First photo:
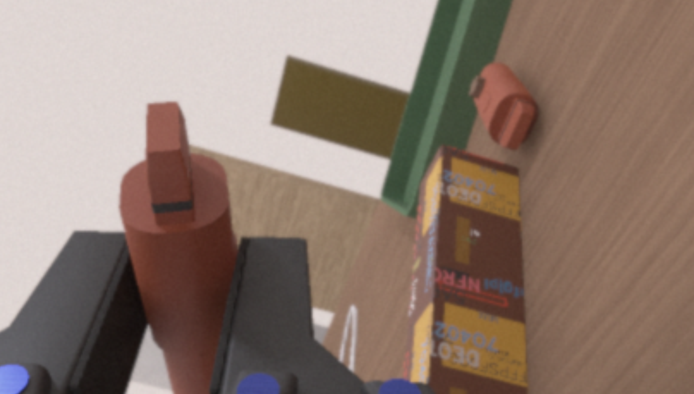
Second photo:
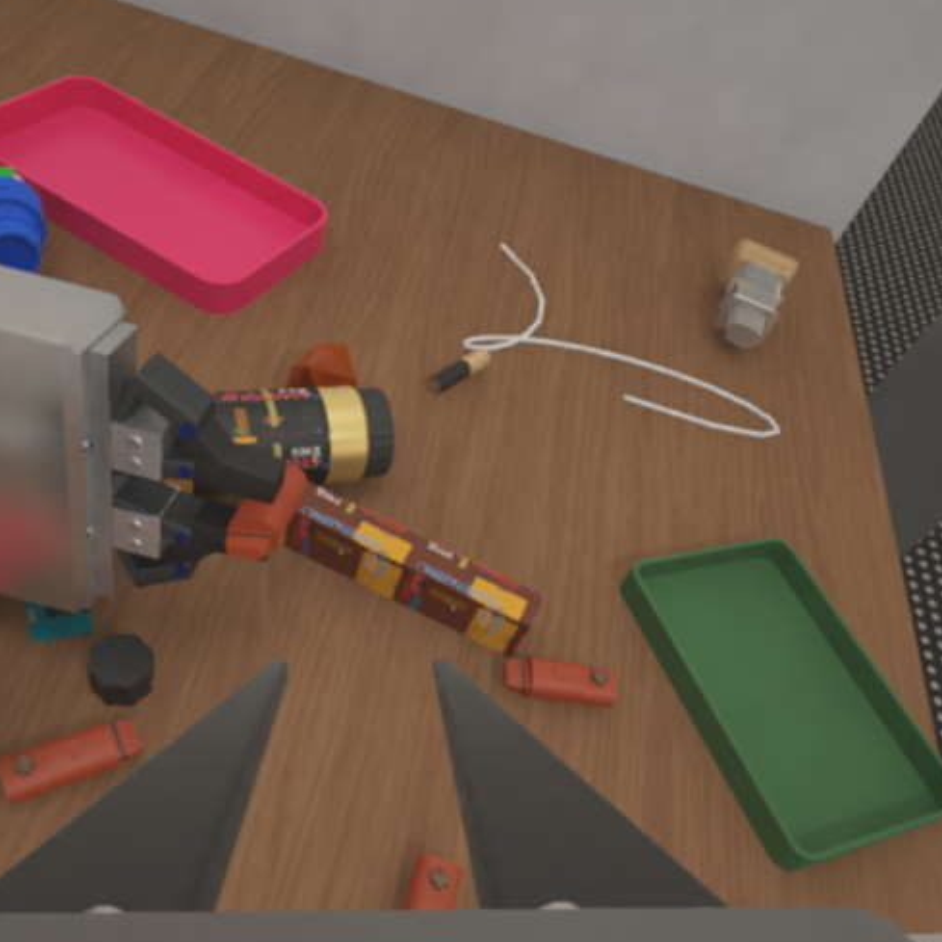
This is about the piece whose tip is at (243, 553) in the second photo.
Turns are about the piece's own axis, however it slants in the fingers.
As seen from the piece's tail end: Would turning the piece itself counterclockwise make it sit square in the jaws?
Yes
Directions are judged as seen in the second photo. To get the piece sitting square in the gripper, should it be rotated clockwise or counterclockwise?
Clockwise
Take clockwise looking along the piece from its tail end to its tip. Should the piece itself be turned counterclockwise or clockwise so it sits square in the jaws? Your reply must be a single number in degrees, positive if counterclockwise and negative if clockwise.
13
